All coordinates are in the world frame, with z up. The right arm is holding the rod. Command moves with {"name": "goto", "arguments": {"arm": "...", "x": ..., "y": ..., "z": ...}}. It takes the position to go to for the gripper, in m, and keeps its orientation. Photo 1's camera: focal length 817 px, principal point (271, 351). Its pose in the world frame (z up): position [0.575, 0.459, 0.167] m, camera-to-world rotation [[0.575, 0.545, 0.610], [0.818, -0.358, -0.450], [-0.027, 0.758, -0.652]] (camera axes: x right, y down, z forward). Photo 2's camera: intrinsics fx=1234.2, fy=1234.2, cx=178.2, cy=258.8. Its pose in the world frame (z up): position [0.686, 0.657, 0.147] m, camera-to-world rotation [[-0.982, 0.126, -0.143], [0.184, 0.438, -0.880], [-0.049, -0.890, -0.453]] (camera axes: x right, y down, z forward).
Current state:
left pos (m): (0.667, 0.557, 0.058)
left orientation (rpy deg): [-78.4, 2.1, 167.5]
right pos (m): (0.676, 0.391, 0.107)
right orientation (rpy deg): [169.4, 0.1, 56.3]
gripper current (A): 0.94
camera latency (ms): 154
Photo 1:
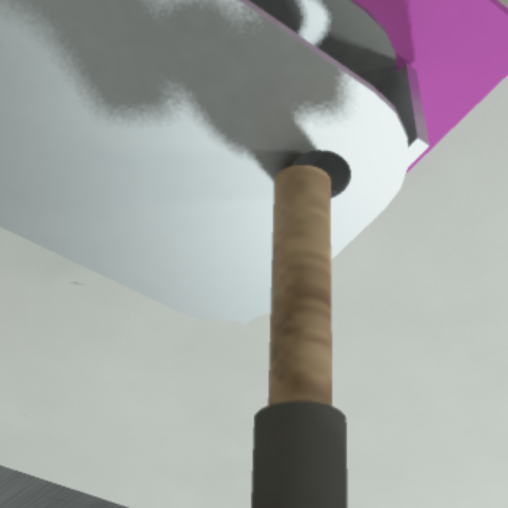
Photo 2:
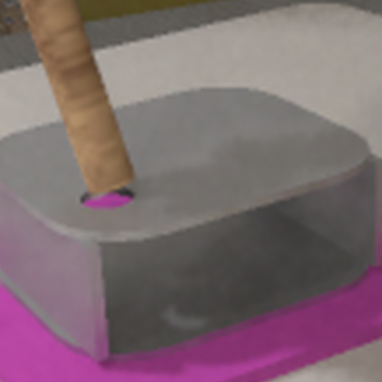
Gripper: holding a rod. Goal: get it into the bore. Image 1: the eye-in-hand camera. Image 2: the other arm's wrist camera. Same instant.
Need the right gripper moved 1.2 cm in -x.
{"name": "goto", "arguments": {"arm": "right", "x": 0.664, "y": 0.391, "z": 0.107}}
